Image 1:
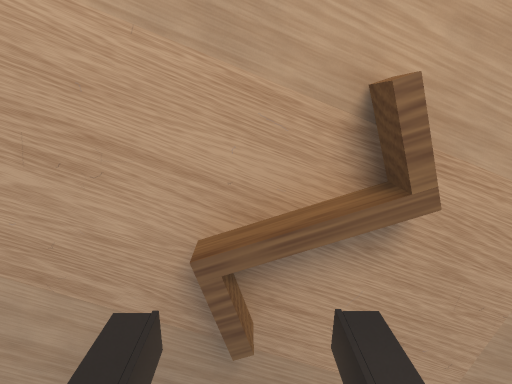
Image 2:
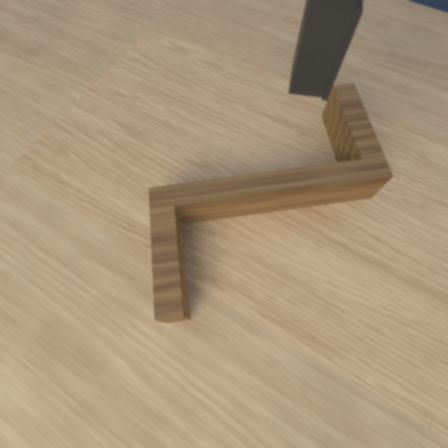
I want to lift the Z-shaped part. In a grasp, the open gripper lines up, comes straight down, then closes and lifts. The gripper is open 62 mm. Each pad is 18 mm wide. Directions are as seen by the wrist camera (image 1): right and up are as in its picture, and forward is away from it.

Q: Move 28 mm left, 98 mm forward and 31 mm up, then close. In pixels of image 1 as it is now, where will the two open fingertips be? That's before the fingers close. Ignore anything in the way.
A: (167, 218) and (256, 218)

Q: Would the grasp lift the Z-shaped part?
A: No.

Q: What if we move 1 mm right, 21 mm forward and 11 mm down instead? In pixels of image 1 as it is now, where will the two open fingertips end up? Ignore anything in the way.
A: (179, 333) and (322, 332)

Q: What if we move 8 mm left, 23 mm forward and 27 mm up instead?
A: (161, 244) and (301, 244)

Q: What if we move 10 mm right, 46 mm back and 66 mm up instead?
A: (134, 111) and (437, 115)

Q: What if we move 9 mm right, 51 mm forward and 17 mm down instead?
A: (208, 315) and (323, 314)

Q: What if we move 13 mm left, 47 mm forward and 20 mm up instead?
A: (165, 248) and (283, 248)
